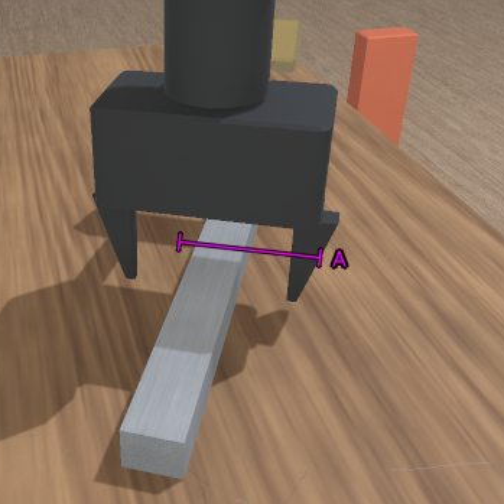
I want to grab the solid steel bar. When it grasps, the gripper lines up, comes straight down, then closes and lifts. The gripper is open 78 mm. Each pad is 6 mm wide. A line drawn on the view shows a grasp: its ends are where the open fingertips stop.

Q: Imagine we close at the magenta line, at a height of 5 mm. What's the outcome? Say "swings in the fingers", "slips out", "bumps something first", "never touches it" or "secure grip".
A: swings in the fingers
